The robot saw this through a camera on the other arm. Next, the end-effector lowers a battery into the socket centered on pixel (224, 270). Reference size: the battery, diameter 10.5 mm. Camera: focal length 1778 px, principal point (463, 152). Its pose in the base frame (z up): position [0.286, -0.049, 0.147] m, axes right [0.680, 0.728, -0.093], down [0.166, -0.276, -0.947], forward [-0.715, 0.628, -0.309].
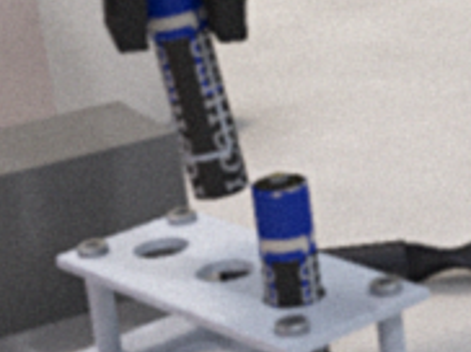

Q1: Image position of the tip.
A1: (222, 191)
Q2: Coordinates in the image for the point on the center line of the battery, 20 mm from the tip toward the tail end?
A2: (195, 88)
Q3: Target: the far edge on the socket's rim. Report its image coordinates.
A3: (223, 260)
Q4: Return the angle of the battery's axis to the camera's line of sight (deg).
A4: 74
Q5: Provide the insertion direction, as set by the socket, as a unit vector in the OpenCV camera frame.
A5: [0.09, 0.95, 0.31]
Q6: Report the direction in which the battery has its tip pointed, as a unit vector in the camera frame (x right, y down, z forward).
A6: [0.21, 0.94, 0.28]
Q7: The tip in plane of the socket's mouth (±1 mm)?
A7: no
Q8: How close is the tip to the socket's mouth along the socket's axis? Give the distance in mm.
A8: 18.9 mm
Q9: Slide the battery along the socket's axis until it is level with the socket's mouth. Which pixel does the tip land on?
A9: (236, 286)
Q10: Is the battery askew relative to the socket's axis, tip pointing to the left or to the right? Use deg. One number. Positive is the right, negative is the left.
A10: 6
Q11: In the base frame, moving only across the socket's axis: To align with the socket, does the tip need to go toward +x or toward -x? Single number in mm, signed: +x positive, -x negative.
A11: -8.4
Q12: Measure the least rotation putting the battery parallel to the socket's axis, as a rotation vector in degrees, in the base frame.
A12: [-4, 5, 0]
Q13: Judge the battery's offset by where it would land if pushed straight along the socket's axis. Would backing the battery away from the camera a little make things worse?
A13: No
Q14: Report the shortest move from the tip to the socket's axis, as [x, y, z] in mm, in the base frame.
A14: [-8.4, 3.5, 0.0]
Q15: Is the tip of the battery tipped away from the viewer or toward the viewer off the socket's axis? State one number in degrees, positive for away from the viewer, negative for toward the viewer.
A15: -2
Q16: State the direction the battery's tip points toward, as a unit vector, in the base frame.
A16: [0.10, 0.07, -0.99]
